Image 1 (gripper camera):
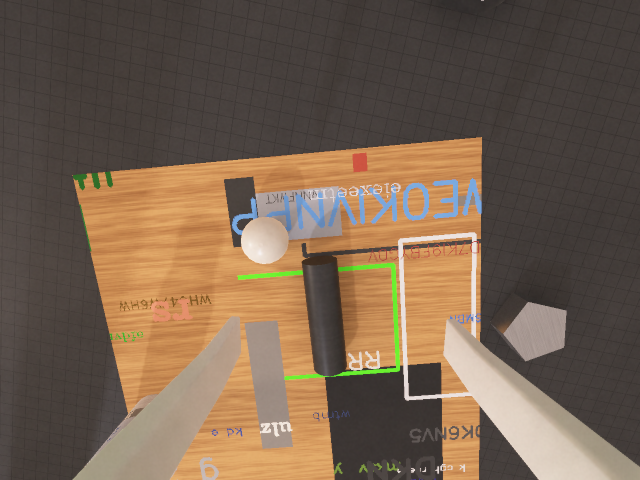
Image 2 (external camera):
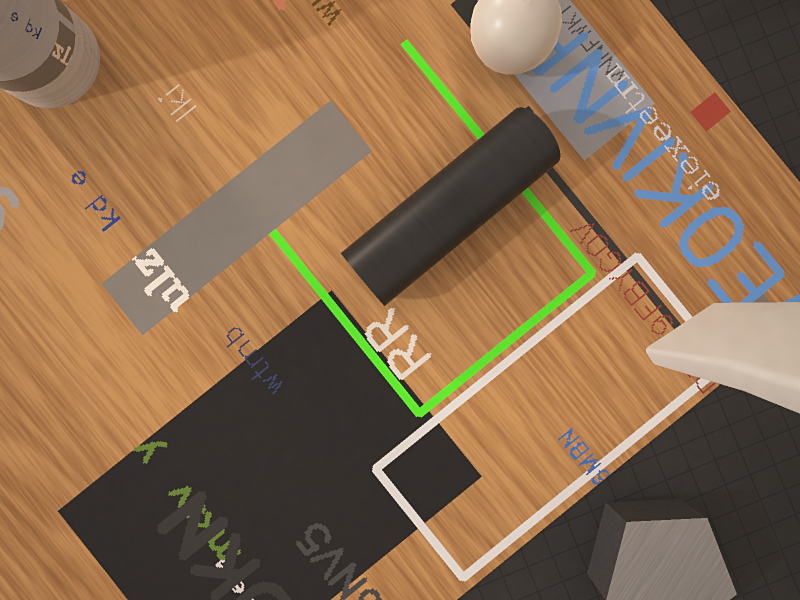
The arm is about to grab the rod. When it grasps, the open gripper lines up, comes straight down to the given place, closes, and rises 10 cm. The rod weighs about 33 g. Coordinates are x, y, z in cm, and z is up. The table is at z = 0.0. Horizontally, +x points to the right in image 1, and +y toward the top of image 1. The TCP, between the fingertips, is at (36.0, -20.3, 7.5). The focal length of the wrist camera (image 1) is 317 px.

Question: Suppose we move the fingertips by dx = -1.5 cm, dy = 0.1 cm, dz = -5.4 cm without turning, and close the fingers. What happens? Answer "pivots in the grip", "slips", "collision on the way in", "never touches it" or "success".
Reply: slips
